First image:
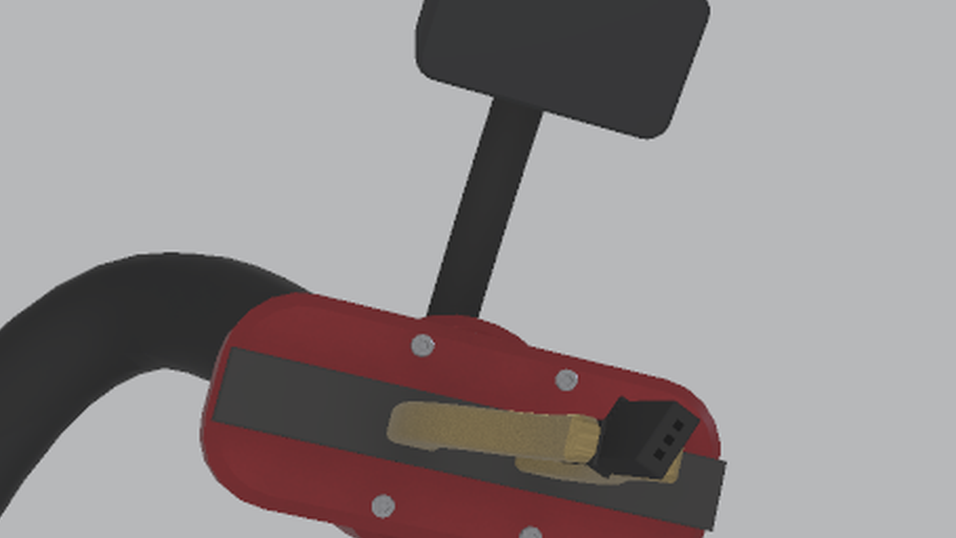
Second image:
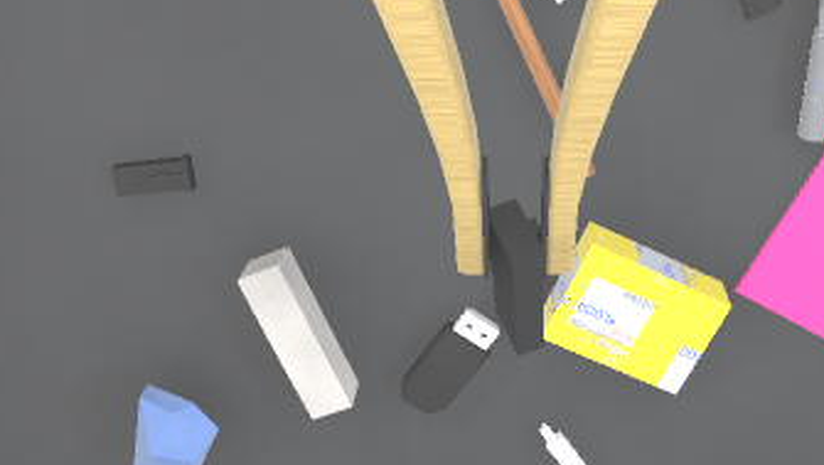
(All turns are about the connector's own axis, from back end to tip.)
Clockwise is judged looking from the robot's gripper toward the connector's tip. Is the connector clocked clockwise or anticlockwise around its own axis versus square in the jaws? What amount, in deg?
22 deg anticlockwise

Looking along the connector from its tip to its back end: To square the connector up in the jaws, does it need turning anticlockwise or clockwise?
anticlockwise

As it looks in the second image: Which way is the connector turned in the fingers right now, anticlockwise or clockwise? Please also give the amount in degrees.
22 deg anticlockwise
